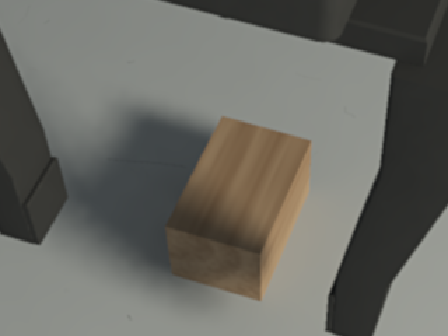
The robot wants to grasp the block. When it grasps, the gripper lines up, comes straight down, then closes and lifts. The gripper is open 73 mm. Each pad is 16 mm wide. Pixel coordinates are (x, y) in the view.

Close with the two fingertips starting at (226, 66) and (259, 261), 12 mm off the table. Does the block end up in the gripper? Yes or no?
No
